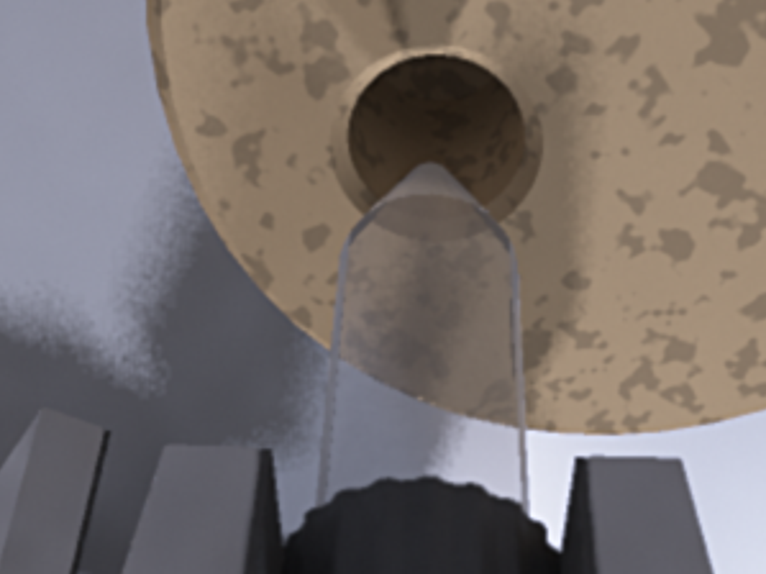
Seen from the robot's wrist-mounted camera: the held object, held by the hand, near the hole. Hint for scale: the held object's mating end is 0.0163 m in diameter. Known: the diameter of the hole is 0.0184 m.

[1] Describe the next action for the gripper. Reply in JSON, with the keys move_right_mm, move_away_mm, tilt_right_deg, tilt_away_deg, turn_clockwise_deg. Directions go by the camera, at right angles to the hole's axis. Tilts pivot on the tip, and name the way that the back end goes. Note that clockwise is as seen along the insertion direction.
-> {"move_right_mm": 0.5, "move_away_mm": 0.5, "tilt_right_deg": 0, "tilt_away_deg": 0, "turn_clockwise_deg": 0}

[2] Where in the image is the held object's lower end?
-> (430, 181)

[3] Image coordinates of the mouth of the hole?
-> (436, 150)

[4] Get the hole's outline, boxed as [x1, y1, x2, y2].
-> [346, 63, 525, 227]

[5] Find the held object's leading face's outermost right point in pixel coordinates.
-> (450, 182)

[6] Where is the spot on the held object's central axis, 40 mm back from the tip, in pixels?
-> (423, 473)

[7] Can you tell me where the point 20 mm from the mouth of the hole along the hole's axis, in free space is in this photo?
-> (433, 270)

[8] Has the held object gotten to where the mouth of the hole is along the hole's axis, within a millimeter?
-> no

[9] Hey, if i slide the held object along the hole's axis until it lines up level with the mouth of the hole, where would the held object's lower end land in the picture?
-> (431, 145)

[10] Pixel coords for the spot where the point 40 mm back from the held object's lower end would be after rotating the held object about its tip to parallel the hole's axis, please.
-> (423, 472)
